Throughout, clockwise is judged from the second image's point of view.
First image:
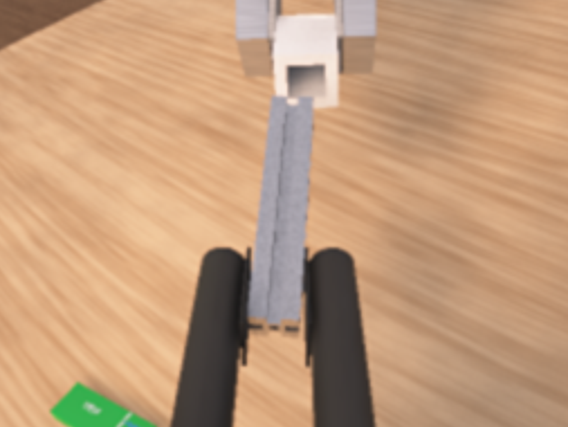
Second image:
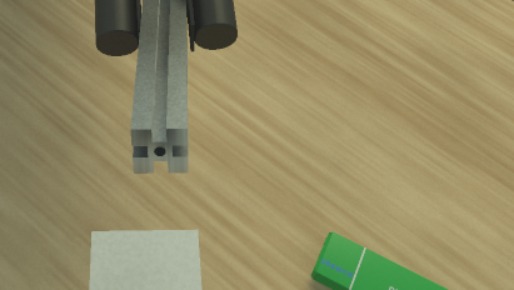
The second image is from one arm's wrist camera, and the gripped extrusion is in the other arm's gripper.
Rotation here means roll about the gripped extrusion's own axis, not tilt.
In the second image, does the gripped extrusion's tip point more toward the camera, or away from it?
Toward

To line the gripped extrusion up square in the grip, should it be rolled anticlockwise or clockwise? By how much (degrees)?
1° anticlockwise
